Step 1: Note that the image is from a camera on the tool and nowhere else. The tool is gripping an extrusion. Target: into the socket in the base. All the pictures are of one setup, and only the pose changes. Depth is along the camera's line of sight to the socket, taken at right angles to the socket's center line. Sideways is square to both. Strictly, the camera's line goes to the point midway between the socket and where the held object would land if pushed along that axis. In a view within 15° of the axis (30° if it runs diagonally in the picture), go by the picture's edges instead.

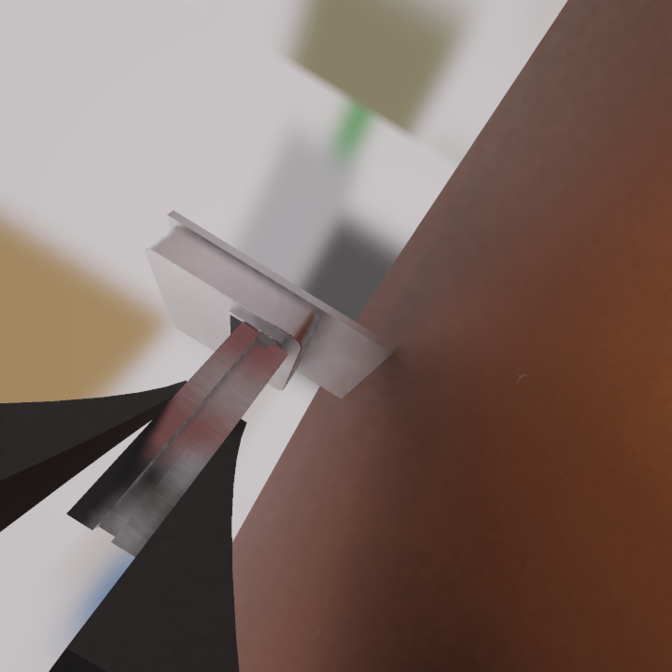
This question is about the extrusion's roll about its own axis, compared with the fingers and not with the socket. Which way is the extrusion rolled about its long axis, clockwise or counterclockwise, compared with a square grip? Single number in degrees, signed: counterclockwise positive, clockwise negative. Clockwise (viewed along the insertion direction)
0

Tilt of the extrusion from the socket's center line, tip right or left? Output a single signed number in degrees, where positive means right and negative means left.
2
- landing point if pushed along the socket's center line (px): [262, 345]

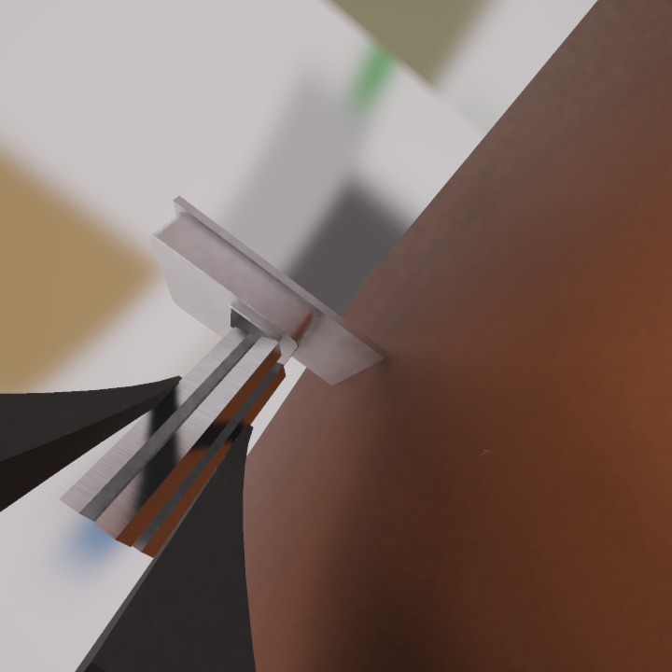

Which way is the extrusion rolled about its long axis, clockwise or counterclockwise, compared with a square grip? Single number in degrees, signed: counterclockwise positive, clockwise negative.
30
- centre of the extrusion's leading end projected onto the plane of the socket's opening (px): [267, 344]

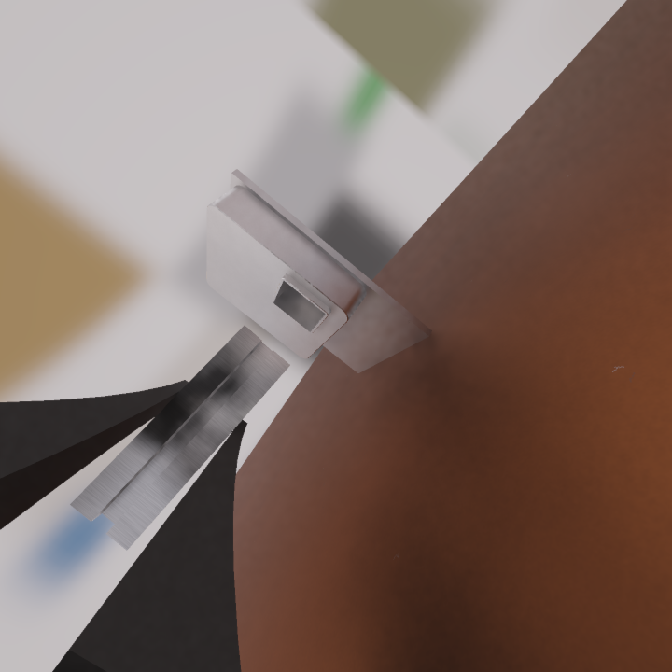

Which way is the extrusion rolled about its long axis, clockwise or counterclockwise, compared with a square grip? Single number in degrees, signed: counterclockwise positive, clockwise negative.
1

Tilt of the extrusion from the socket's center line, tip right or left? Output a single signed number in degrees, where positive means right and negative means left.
2
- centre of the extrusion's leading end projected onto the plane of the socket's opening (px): [303, 306]

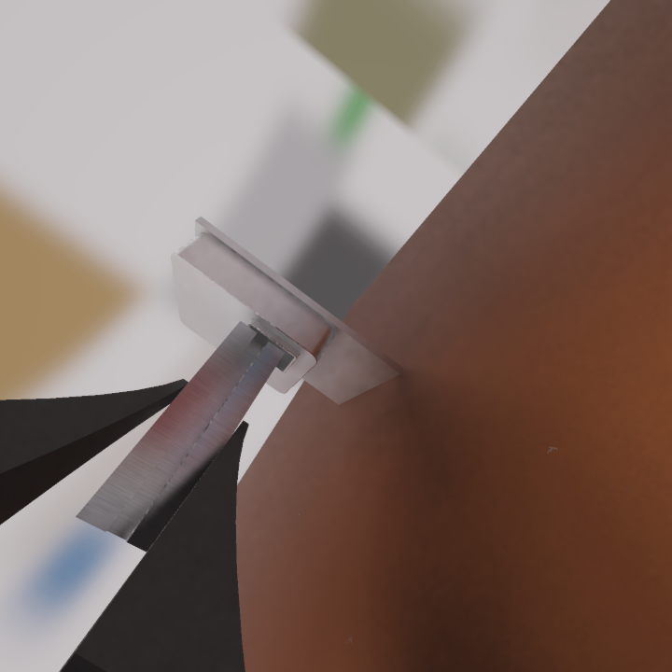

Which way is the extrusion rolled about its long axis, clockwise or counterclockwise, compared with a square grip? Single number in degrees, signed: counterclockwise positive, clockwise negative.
-7

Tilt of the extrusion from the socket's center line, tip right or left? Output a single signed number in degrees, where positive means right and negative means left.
-3
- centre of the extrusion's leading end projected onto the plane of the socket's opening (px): [257, 342]

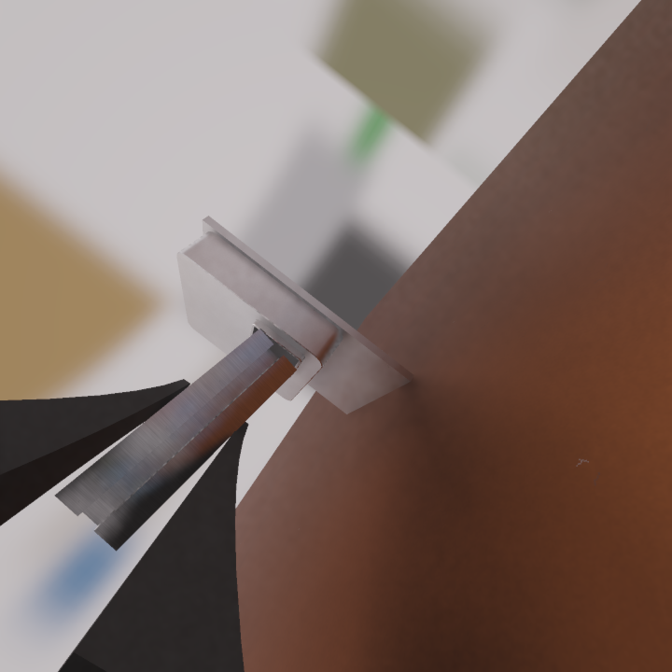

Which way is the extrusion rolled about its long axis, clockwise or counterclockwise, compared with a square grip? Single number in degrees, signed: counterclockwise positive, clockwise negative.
-9

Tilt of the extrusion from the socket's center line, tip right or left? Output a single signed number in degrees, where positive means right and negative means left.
6
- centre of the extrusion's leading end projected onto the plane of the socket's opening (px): [272, 353]

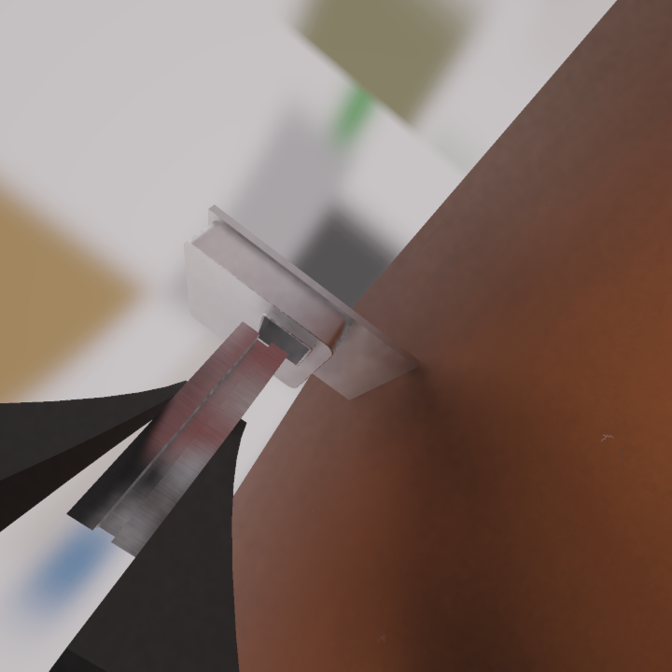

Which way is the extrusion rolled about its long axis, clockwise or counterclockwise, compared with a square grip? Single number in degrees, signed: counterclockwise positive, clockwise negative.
0

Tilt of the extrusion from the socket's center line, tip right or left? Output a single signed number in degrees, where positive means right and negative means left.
0
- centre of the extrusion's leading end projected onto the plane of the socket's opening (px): [271, 335]

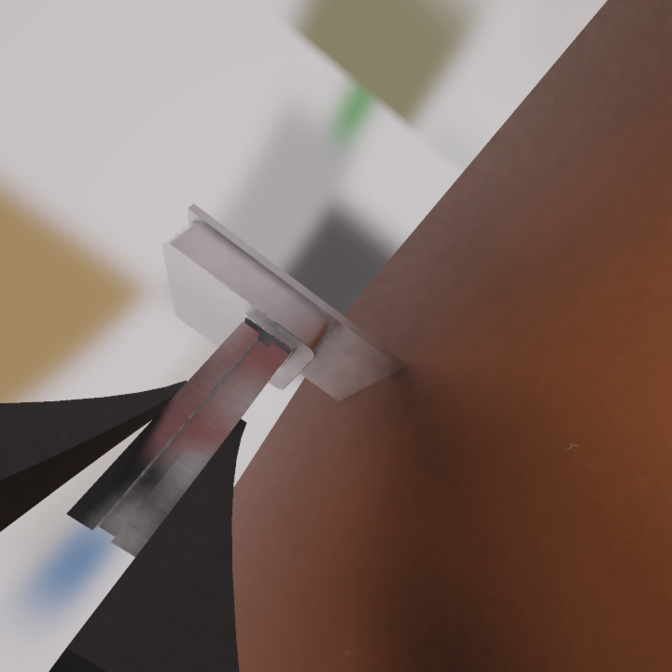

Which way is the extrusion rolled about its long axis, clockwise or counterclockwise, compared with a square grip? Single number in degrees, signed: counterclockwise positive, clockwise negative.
0

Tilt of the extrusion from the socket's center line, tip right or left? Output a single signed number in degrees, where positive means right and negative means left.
0
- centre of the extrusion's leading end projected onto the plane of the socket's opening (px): [264, 344]

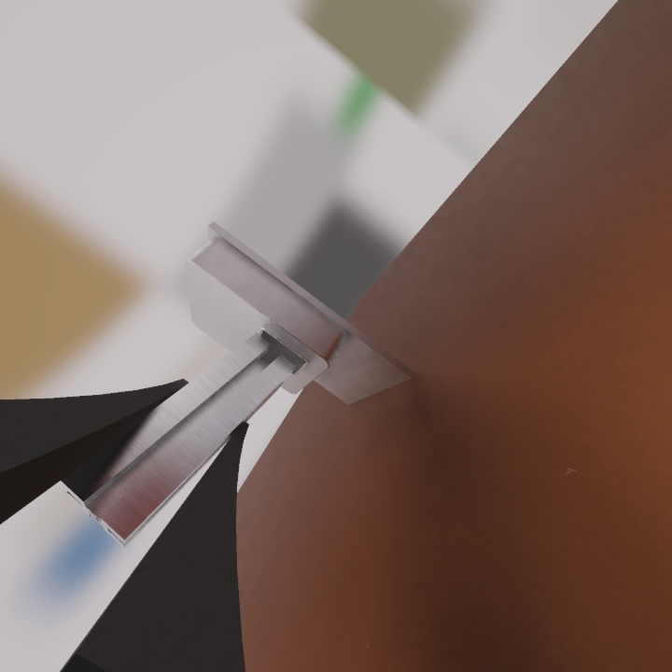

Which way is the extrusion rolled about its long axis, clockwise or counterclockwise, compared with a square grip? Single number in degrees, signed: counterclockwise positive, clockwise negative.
1

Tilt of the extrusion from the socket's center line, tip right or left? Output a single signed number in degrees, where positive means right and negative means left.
9
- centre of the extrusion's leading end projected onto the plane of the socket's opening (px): [275, 353]
